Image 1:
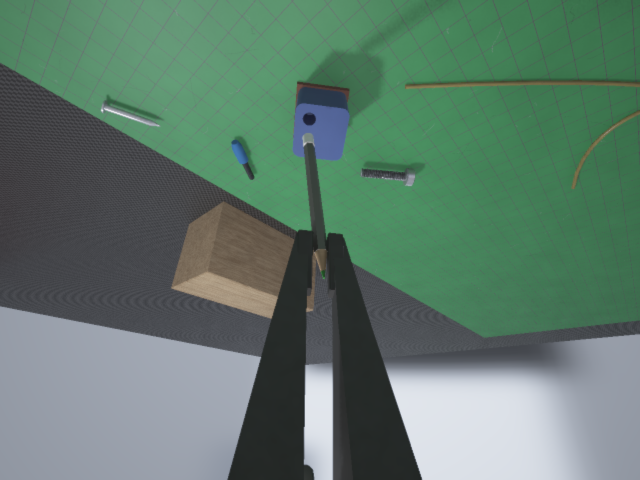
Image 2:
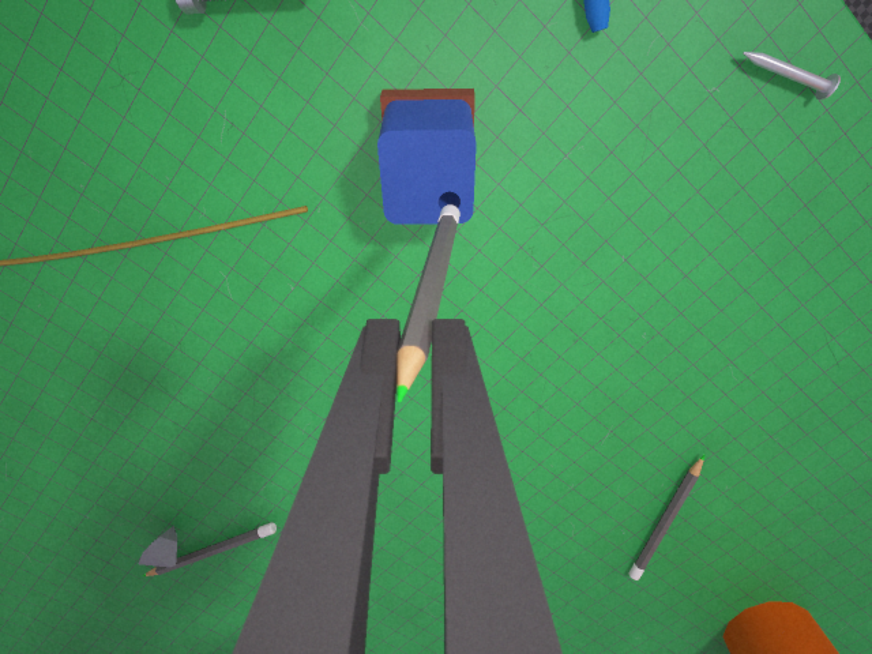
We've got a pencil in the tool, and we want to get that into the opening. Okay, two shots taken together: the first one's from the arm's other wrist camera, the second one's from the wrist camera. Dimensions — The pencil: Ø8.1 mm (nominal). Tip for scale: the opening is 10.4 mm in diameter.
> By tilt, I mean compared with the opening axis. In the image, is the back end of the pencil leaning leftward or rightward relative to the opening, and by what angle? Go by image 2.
Leftward, 6°
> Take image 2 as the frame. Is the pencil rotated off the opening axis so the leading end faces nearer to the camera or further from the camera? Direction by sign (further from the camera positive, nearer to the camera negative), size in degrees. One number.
10
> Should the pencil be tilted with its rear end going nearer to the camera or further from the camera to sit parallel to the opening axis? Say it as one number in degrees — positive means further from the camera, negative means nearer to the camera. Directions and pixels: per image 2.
10
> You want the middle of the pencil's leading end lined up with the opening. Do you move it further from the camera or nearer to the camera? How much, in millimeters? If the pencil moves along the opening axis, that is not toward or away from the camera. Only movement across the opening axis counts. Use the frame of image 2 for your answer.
5 mm further
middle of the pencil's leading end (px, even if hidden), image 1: (307, 136)
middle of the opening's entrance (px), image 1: (309, 119)
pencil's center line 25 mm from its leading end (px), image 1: (310, 158)
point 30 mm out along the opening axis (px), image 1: (308, 135)
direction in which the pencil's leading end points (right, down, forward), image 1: [-0.09, -0.80, 0.59]
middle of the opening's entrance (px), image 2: (449, 202)
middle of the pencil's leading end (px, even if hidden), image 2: (450, 213)
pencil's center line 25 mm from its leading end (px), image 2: (444, 235)
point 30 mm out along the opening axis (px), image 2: (450, 236)
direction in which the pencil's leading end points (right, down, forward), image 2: [0.12, -0.53, 0.84]
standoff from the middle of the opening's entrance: 20 mm
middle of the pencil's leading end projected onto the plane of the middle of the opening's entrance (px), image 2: (449, 191)
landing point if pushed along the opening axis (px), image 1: (308, 125)
